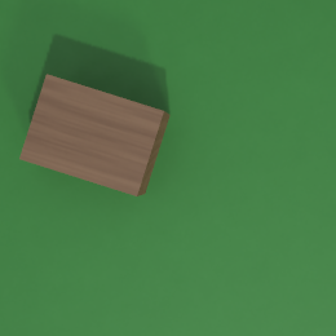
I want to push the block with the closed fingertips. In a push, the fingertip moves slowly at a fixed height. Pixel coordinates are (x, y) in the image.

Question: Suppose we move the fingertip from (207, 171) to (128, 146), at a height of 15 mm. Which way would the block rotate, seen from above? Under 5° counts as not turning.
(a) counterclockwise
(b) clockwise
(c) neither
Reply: c

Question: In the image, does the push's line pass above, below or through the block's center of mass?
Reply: Through it

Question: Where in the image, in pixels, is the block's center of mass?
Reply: (97, 136)
